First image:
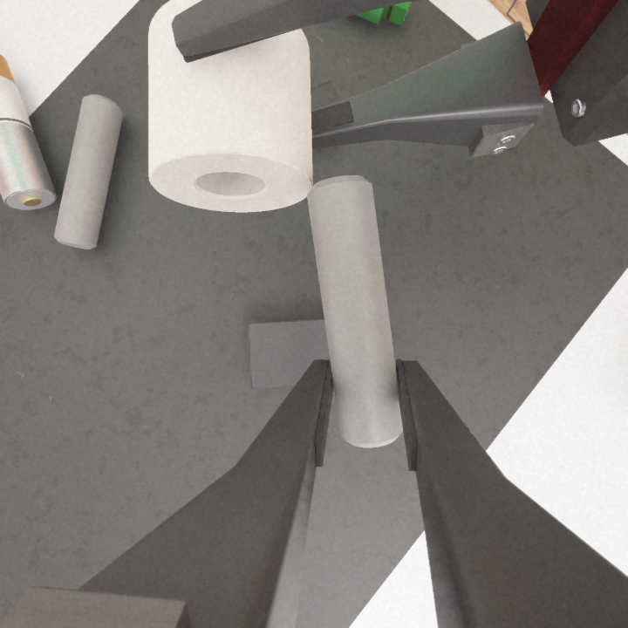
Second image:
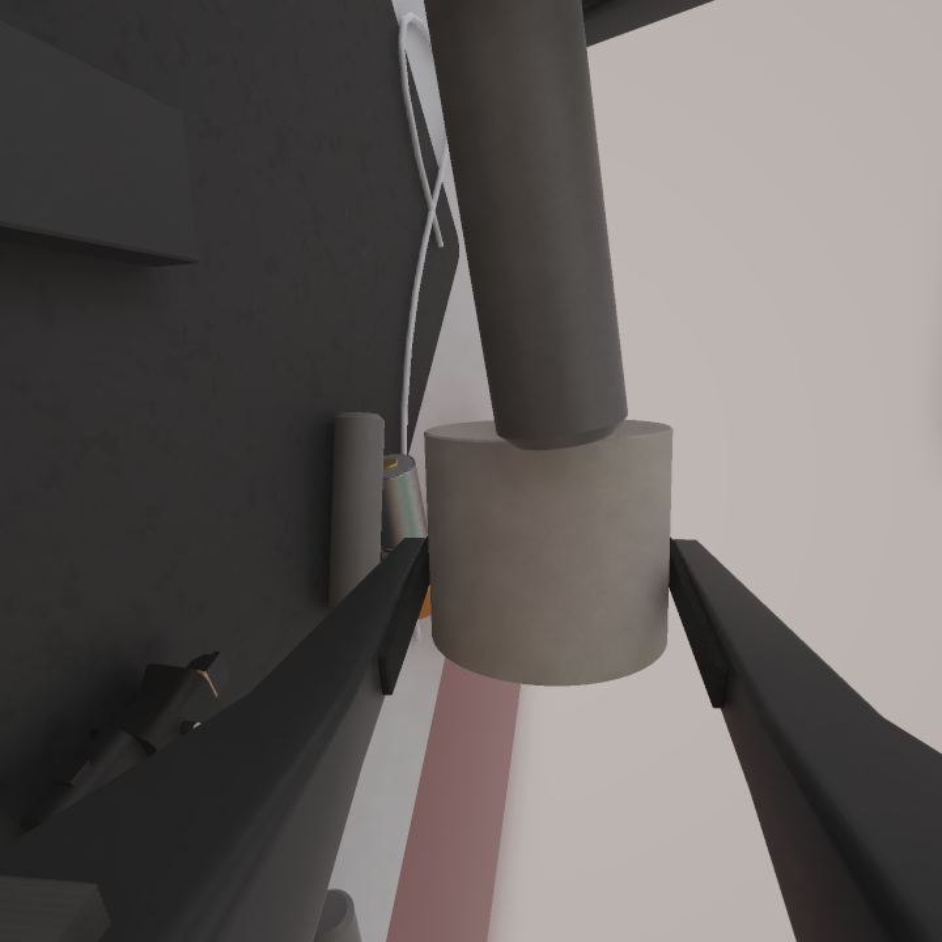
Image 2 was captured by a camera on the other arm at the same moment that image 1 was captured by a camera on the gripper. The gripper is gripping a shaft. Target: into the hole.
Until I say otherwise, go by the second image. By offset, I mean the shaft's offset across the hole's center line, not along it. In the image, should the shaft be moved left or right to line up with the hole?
Left

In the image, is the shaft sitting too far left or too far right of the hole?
Right

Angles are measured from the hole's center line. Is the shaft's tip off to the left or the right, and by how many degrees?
The right, 8°

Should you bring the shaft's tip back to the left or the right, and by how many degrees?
The left, 8°

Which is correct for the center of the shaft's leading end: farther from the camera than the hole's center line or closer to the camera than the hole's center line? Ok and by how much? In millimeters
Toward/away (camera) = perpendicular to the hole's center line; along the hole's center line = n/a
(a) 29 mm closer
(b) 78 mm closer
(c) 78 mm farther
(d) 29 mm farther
a

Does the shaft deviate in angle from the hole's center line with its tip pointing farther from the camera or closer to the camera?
farther

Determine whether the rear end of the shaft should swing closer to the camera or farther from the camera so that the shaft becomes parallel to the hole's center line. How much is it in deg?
6 degrees farther
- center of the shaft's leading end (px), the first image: x=338, y=182
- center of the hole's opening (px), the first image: x=231, y=186
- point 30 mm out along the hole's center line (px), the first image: x=233, y=295
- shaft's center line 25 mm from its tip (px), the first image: x=350, y=276
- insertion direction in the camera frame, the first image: [-0.02, -1.00, 0.05]
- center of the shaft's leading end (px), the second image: x=563, y=436
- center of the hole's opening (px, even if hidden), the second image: x=552, y=426
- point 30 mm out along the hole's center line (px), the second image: x=551, y=254
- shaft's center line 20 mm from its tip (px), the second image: x=541, y=282
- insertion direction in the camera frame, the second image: [0.03, 0.99, 0.16]
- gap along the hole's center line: 1 mm
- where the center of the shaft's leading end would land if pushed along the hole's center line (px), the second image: x=563, y=446
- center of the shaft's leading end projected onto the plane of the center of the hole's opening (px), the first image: x=338, y=178

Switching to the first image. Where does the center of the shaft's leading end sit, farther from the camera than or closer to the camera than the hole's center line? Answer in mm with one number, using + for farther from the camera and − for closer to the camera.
-6

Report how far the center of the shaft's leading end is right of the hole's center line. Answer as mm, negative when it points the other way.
29
